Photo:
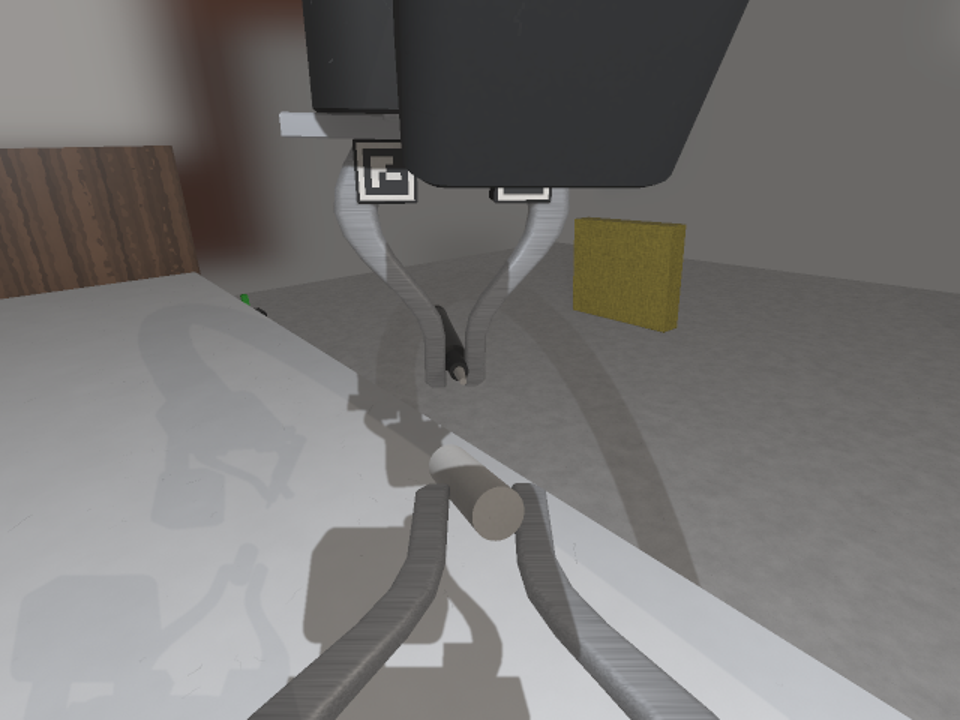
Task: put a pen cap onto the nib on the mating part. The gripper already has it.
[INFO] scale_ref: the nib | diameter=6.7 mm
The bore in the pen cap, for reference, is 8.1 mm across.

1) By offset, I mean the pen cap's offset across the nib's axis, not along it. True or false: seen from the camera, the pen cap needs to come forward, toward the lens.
True
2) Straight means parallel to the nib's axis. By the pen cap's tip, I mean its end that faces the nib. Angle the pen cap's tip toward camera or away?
toward
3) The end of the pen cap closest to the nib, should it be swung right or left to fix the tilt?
It should be swung right.
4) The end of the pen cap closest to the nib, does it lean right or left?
It leans left.
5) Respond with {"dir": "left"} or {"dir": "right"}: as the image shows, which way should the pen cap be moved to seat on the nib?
{"dir": "right"}
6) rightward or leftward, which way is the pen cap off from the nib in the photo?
leftward
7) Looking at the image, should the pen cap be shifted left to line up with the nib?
No
